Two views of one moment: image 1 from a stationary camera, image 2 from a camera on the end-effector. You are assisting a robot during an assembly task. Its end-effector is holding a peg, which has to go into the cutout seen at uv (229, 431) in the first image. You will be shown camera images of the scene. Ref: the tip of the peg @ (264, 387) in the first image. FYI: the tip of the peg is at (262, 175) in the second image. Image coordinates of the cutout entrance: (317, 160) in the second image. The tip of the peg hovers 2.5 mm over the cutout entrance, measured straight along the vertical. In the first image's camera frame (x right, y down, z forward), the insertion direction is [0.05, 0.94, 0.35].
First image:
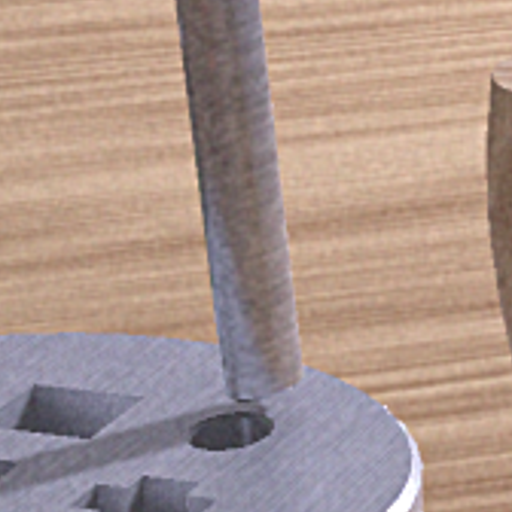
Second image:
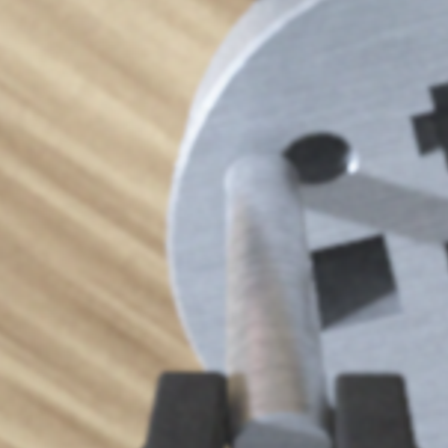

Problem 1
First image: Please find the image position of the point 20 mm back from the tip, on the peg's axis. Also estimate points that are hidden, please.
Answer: (246, 234)

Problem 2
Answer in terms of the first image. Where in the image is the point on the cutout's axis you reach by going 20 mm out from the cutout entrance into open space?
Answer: (222, 275)

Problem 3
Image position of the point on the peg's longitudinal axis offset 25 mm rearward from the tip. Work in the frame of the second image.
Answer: (267, 239)

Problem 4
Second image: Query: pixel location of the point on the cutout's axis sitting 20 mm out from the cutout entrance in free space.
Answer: (320, 201)

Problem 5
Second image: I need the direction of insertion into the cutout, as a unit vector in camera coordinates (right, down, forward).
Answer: [0.03, -0.38, 0.92]

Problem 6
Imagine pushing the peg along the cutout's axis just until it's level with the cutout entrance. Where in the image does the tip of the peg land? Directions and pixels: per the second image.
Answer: (262, 171)

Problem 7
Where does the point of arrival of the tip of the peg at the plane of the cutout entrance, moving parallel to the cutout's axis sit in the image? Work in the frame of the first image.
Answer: (265, 406)

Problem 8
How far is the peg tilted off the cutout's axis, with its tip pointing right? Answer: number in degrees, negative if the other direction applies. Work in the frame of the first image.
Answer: 4

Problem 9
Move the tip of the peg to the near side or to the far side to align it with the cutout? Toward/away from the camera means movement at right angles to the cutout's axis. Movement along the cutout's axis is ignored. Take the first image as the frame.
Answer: near side

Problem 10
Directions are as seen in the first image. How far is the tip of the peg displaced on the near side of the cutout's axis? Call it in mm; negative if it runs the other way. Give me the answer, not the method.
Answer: -8.3

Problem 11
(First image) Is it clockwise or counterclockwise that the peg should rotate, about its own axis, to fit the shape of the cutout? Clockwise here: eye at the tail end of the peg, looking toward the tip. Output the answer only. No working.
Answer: counterclockwise

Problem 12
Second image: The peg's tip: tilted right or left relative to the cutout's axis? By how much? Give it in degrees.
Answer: 3° left

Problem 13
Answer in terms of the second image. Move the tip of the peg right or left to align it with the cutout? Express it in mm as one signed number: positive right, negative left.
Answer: 9.3

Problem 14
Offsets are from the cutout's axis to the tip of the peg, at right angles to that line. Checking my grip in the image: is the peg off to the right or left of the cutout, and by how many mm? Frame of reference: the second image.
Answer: Left, 9.3 mm
